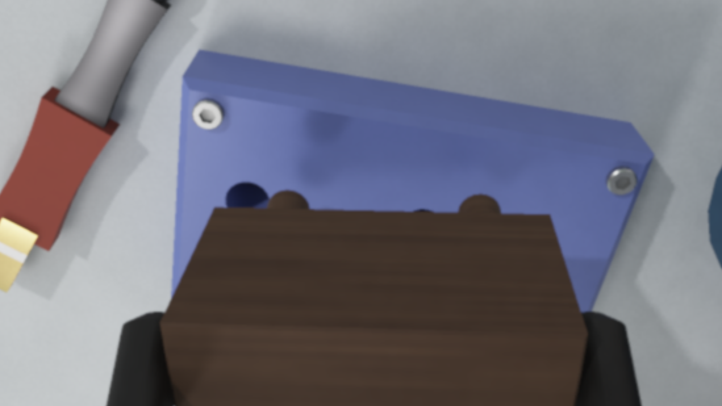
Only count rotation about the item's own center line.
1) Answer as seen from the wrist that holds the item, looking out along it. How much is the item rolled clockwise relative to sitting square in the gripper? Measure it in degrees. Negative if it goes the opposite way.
0

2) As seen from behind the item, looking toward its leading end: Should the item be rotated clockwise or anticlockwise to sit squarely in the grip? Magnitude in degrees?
0°
